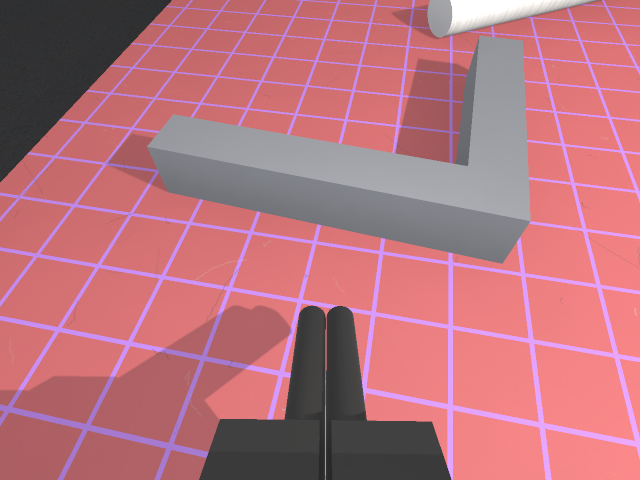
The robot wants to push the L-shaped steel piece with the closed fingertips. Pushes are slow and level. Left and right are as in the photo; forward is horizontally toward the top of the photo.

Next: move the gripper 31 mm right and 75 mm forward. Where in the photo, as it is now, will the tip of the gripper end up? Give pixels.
(397, 157)

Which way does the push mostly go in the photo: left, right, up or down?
up

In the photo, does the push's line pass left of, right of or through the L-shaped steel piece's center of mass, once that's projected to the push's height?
Through it

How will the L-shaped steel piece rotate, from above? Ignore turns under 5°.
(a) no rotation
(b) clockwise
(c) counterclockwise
a

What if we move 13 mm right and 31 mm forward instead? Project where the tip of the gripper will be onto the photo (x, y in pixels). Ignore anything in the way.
(361, 240)
